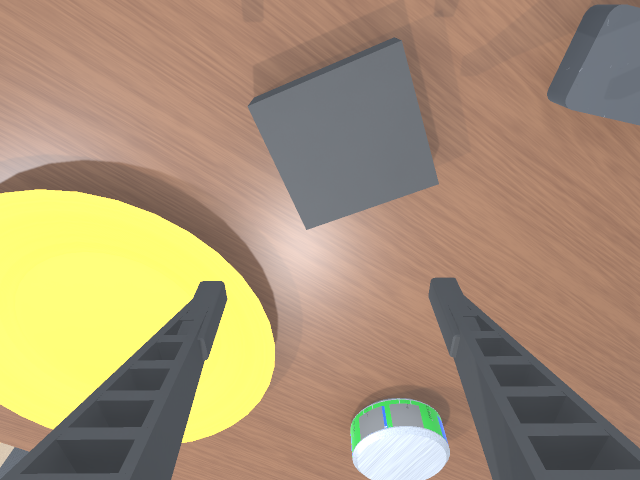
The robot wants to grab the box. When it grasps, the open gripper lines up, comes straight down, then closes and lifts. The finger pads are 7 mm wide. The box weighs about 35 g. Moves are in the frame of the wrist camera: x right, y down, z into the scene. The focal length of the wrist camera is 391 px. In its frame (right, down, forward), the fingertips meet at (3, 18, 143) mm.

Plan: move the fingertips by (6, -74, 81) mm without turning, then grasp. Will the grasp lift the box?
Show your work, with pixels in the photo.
Open fingertips: (270, 143) and (399, 141)
Their height above the table: 8 mm
Way in: a finger hits the box at (406, 141).
Answer: No
